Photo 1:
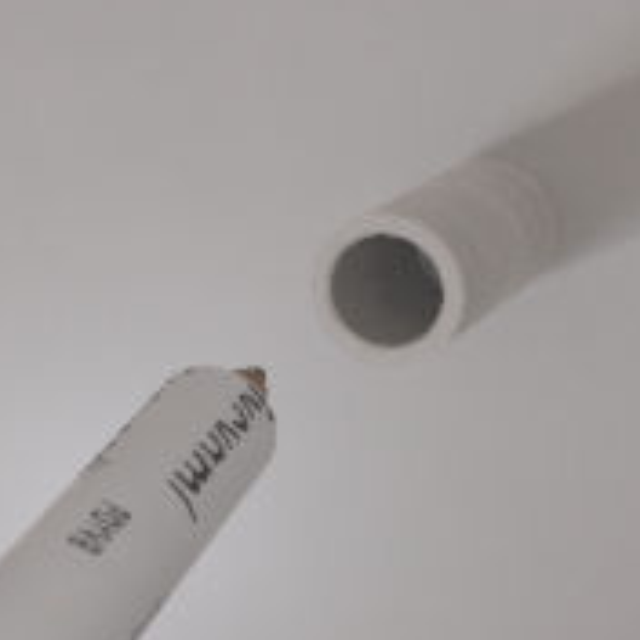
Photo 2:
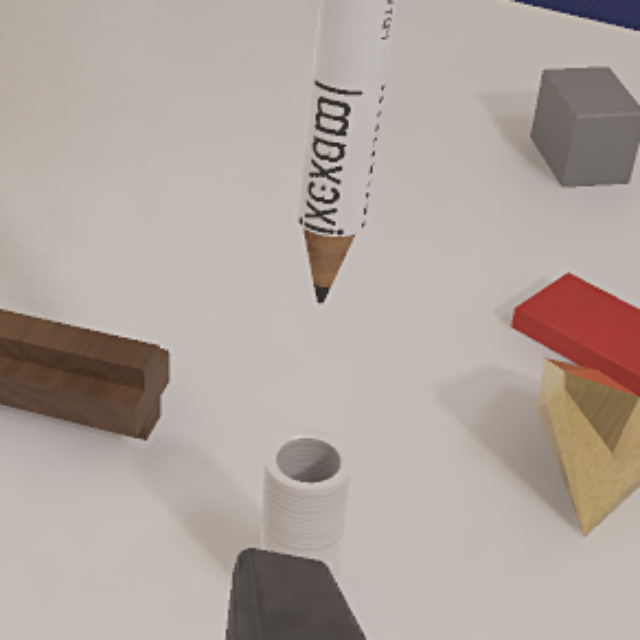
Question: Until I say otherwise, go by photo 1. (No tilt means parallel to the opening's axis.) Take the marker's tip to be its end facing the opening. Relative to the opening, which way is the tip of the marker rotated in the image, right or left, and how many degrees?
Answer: Left, 7 degrees
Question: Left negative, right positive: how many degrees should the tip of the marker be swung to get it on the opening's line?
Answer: 7°
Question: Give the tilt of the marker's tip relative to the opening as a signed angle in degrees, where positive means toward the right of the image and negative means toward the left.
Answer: -7°
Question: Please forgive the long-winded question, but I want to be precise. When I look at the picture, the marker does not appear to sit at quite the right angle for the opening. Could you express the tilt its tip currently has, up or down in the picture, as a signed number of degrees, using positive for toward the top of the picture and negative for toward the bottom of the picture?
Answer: +3°
